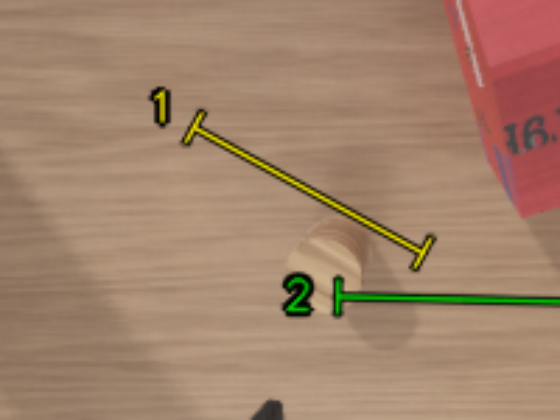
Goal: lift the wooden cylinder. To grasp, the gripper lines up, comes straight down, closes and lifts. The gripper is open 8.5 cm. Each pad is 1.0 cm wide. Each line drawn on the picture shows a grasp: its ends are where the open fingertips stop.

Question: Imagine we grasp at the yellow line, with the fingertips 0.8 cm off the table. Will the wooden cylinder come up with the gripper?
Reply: No
